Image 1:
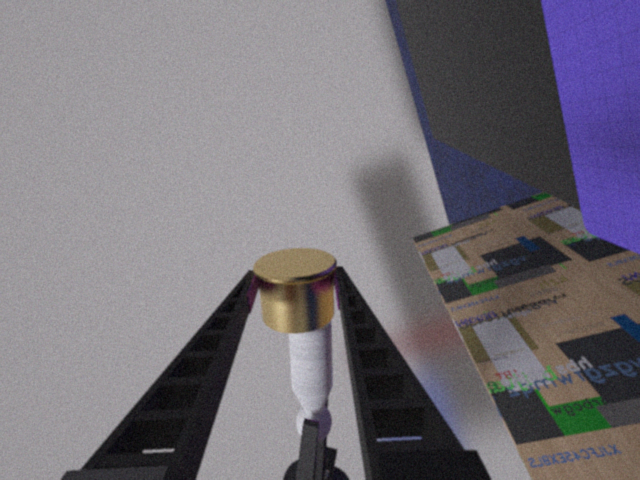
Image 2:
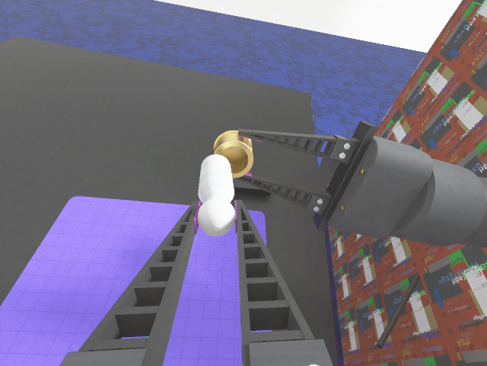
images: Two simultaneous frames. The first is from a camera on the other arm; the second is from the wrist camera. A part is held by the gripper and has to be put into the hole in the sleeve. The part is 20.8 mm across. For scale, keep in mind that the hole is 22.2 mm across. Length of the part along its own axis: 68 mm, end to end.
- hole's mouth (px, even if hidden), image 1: (298, 313)
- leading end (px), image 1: (309, 320)
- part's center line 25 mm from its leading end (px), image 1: (311, 365)
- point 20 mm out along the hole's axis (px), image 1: (301, 352)
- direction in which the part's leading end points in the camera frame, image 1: [-0.03, -0.97, -0.24]
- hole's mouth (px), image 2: (233, 160)
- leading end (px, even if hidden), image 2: (215, 167)
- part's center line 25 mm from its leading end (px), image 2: (216, 184)
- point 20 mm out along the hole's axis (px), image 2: (234, 171)
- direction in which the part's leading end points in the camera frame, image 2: [-0.11, -0.47, 0.88]
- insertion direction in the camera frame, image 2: [-0.05, -0.46, 0.89]
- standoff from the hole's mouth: 11.6 mm
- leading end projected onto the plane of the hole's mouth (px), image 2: (216, 161)
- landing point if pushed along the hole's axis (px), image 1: (308, 298)

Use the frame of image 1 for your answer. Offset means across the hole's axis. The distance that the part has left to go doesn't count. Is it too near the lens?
No

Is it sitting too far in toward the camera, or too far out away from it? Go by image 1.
Too far out away from it

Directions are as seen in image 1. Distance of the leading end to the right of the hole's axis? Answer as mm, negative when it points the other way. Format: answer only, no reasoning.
4.9

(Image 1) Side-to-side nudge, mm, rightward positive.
-4.9 mm

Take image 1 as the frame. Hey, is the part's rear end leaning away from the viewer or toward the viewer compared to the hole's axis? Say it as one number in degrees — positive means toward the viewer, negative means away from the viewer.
3.4
